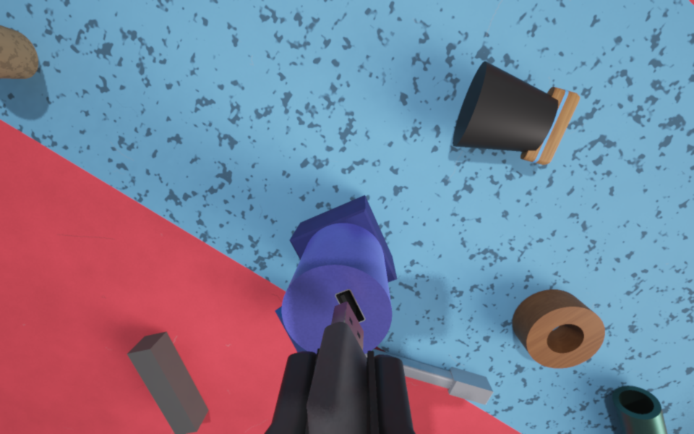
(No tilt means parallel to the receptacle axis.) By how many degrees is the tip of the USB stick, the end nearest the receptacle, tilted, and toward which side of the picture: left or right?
2° to the right
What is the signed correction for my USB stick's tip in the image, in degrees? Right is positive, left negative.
-2°
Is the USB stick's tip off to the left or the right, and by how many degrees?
The right, 2°
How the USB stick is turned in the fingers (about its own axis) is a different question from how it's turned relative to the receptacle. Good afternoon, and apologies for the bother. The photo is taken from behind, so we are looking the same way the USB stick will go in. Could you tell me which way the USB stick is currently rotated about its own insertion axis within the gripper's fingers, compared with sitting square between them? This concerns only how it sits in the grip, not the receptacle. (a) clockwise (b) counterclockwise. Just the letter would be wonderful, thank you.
b
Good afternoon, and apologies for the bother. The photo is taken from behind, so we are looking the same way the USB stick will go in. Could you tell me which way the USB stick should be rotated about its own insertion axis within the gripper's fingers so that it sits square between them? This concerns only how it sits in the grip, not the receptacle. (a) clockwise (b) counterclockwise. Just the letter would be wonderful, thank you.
a
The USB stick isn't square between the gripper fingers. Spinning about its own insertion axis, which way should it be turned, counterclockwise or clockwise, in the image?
clockwise
